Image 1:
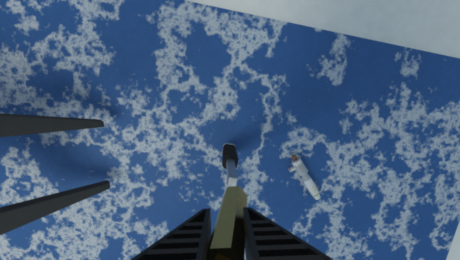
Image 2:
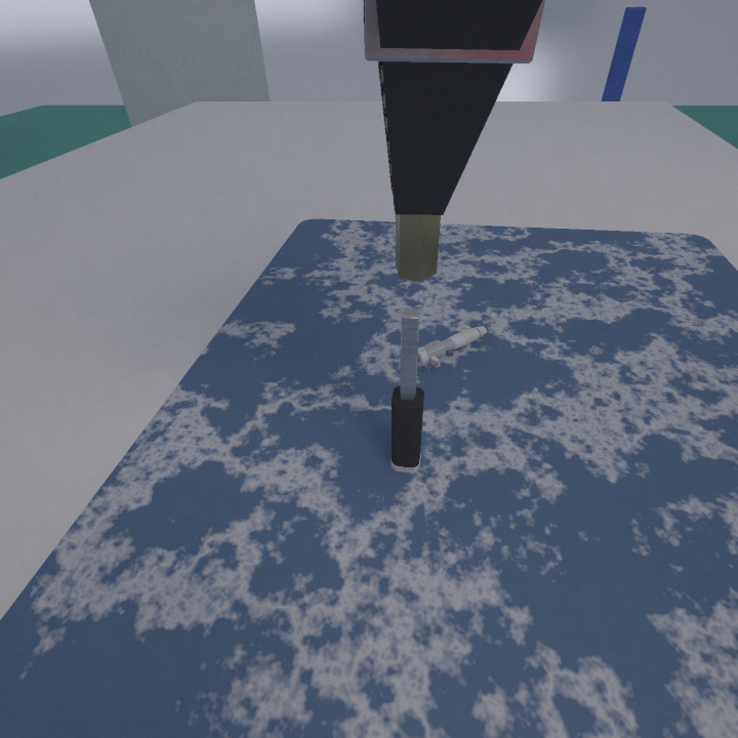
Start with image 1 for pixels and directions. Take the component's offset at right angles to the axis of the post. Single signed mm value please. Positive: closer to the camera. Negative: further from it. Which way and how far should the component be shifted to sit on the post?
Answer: 1.4
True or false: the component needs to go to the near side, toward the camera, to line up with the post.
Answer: True
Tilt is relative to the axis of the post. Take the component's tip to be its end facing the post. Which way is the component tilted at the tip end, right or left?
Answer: Right
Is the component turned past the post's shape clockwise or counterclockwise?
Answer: clockwise
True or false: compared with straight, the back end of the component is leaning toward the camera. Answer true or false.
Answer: true
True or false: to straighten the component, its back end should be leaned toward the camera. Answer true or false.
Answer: false
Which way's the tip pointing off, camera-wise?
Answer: Away from the camera.
